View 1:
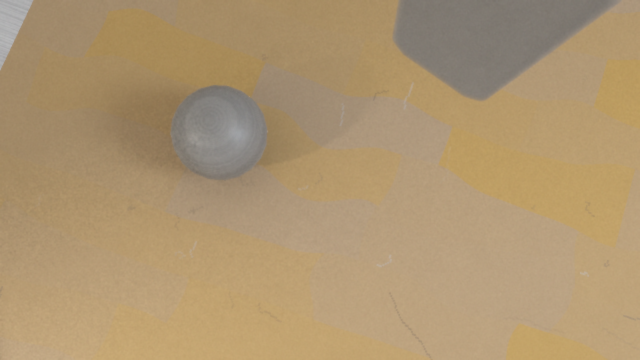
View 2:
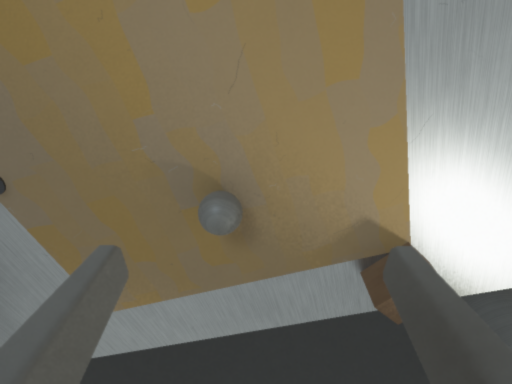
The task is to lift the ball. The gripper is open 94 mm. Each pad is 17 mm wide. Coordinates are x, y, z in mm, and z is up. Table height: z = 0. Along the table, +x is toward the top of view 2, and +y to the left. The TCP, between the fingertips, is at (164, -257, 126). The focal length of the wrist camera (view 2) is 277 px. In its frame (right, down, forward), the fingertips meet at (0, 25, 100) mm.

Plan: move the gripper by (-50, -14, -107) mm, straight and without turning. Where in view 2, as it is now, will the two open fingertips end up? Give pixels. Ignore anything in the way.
(213, 207) and (333, 207)

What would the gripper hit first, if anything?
The ball
